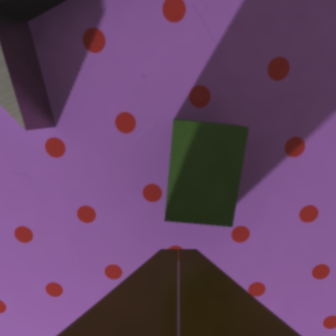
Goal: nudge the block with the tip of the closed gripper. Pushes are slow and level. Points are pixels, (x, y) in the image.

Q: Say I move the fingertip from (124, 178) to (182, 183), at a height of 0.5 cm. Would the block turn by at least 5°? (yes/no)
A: yes
